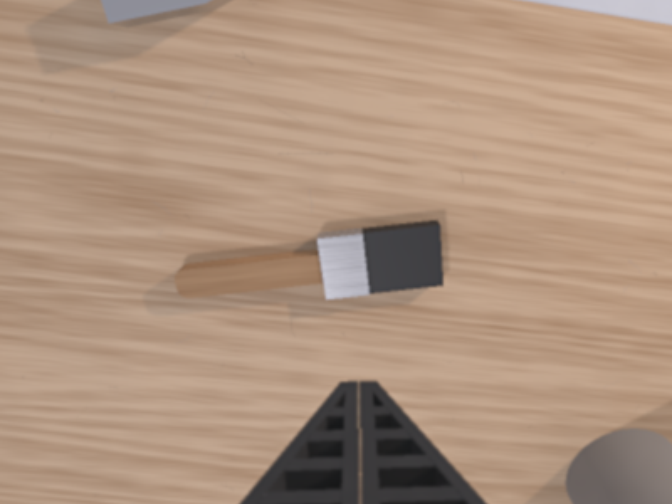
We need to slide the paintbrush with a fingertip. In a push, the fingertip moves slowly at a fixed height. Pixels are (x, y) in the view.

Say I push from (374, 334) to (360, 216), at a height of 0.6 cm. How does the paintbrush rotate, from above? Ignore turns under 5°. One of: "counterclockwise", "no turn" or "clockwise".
counterclockwise
